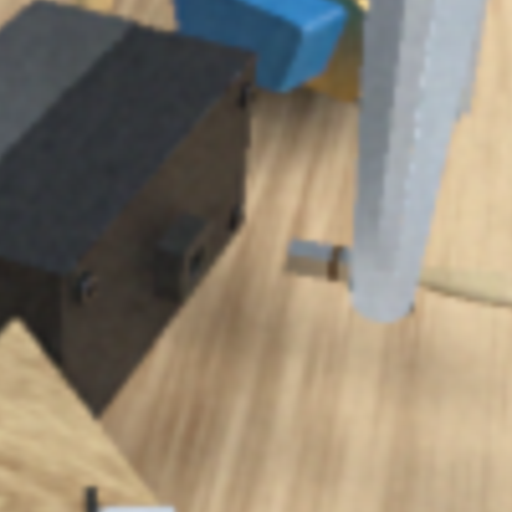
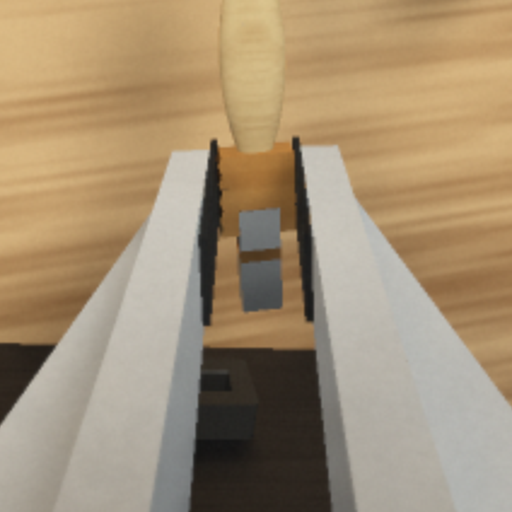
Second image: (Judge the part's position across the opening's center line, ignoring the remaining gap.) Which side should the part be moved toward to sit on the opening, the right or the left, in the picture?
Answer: left
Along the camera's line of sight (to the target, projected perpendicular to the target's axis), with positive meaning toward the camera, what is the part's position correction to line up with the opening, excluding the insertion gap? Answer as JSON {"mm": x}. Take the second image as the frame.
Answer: {"mm": -7}
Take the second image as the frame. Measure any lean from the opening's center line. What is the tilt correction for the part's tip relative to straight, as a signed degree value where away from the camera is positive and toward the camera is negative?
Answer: -3°
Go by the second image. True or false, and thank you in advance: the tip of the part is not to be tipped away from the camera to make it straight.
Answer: True
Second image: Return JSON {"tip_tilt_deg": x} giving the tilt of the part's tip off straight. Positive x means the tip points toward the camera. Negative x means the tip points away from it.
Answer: {"tip_tilt_deg": -3}
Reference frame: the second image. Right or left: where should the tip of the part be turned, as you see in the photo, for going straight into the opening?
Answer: left
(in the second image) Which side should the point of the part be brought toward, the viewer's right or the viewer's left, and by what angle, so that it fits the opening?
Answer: The viewer's left, 10°
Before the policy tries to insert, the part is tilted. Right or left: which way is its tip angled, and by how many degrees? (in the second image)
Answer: Right, 10 degrees
